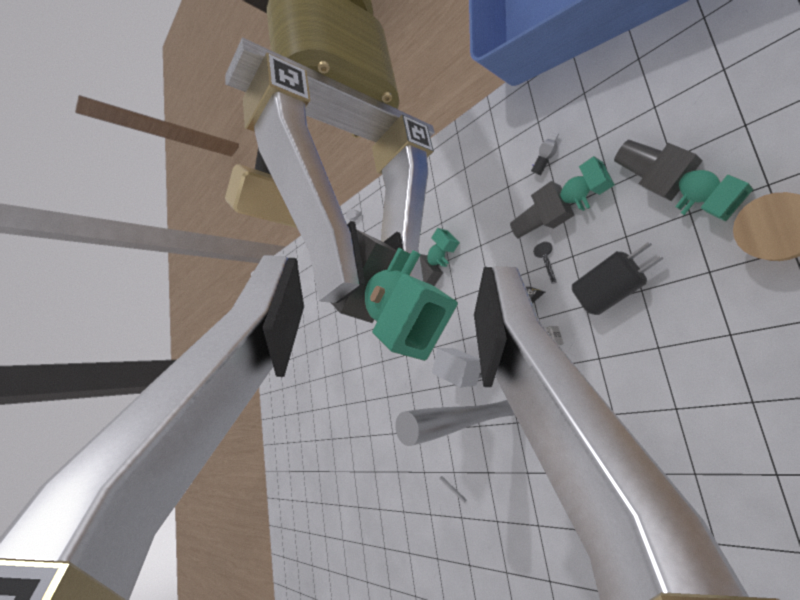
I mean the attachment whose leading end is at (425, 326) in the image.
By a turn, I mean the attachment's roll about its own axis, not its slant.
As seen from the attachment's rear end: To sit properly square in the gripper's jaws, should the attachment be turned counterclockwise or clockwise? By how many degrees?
Clockwise, 11°
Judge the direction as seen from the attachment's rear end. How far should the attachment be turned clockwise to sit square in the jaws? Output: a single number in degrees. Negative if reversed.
+11
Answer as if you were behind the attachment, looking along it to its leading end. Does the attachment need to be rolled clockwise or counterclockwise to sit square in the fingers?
Clockwise
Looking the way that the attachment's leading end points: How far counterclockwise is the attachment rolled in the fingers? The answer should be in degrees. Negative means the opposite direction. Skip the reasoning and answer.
+11
